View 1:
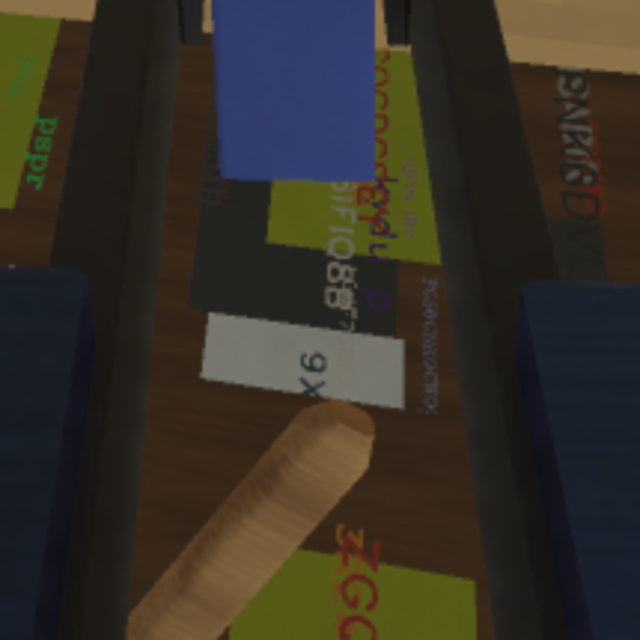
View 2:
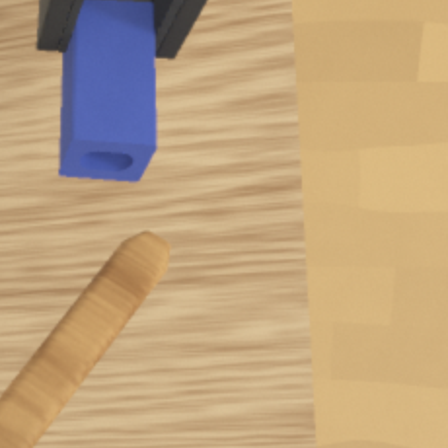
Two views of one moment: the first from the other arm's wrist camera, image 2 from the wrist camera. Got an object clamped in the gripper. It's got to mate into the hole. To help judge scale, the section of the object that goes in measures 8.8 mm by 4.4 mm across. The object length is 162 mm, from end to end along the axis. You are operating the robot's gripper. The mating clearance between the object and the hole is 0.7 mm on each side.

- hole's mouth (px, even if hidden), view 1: [296, 136]
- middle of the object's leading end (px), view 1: [353, 417]
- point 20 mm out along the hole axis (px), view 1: [300, 278]
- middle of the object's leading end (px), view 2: [156, 240]
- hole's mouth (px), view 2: [106, 161]
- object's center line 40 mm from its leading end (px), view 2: [22, 414]
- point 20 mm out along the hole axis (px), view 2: [105, 249]
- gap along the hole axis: 24.8 mm
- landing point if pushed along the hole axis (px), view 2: [153, 122]
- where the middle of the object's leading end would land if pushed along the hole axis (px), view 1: [351, 231]

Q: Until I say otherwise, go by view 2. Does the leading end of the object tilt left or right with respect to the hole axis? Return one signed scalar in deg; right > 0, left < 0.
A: 30

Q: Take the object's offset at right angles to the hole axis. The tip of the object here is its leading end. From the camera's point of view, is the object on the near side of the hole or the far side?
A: The near side.

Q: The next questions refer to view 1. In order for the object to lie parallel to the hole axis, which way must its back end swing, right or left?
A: right

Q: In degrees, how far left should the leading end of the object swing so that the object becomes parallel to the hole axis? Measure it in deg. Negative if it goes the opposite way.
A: 32

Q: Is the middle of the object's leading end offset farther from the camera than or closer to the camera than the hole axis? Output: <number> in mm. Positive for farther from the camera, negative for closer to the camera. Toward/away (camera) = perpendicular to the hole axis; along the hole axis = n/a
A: -11.9

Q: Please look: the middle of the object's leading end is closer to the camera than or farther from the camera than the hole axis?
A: closer
